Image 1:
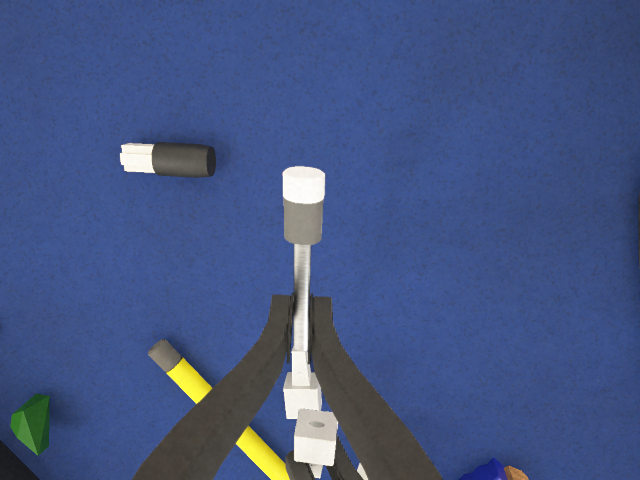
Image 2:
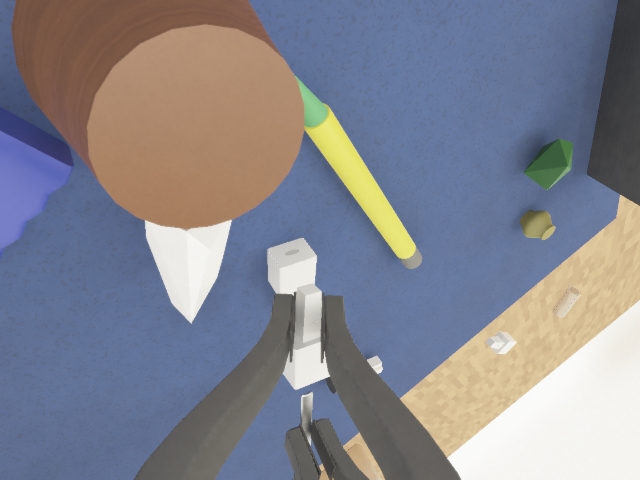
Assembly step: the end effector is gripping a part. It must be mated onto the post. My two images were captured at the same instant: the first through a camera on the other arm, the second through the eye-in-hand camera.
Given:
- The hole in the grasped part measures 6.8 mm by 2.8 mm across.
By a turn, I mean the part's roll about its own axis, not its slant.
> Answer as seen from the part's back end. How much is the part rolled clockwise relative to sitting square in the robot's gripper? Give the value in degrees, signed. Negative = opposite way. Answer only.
-31
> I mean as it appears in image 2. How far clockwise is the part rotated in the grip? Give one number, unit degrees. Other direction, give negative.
-31
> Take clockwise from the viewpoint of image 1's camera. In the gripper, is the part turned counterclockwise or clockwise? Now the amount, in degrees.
Clockwise, 31°
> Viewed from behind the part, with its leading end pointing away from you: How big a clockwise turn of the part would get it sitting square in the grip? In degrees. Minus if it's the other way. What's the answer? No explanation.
31
